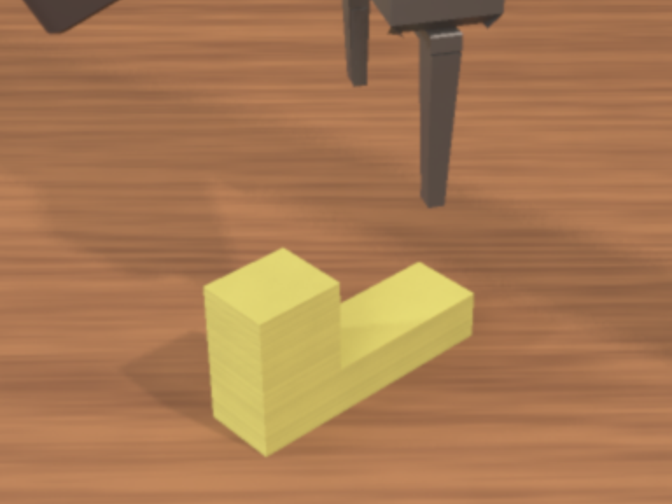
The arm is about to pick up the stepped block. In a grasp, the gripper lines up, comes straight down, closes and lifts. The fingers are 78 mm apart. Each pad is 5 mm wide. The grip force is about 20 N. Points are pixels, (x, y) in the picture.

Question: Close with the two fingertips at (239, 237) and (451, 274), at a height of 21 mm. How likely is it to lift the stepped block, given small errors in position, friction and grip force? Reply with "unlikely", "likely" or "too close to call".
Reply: unlikely
